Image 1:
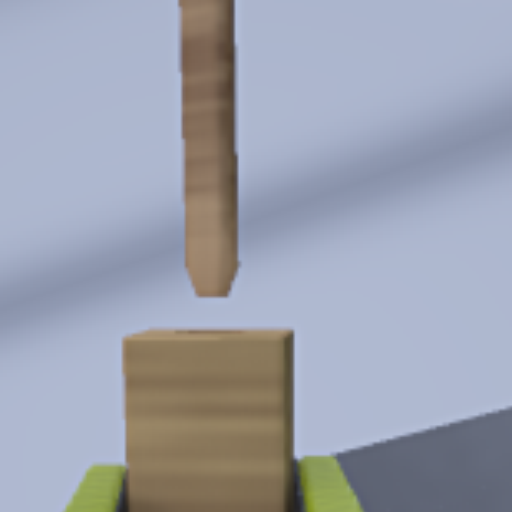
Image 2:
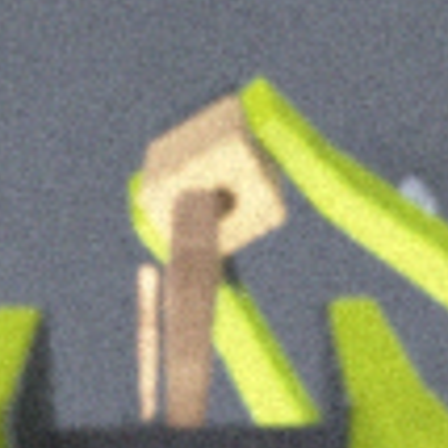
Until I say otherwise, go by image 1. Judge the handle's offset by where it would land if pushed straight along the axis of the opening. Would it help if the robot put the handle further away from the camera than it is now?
No
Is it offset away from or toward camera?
Away
